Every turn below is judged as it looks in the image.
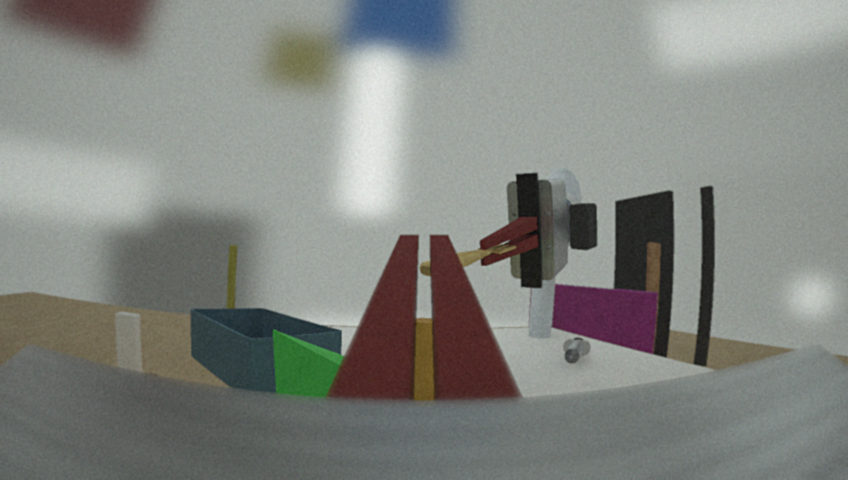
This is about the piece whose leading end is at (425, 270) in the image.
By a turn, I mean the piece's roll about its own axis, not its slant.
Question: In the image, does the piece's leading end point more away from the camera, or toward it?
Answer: Toward
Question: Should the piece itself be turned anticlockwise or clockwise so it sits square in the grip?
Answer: Anticlockwise
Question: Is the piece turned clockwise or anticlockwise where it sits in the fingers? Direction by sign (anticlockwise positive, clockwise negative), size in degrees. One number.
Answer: -7
